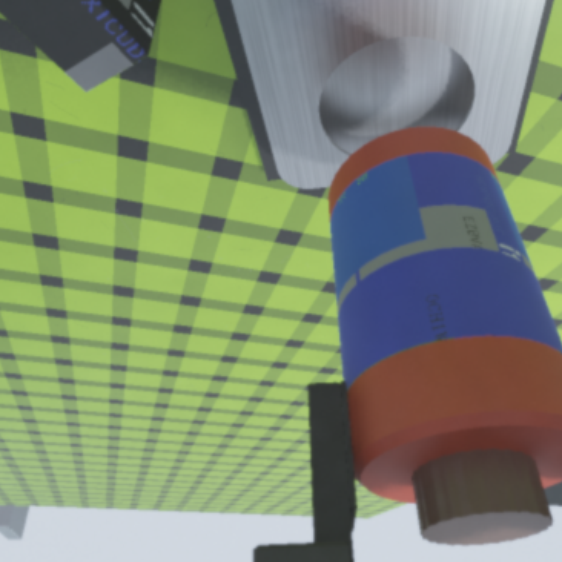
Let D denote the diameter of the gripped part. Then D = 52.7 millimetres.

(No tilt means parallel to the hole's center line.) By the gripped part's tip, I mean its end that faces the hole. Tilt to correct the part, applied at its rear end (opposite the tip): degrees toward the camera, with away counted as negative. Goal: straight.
-6°
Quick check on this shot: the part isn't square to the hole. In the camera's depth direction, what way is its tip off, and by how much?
Away from the camera, 6°
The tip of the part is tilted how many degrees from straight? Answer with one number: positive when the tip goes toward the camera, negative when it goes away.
-6°
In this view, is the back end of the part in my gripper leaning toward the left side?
No
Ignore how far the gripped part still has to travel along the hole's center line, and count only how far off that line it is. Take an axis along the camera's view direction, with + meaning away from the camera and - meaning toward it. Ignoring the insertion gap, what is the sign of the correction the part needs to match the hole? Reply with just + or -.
-
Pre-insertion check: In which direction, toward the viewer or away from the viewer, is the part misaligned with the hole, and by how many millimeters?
Away from the viewer, 5.9 mm
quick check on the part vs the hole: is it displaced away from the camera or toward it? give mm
away from the camera, 5.9 mm
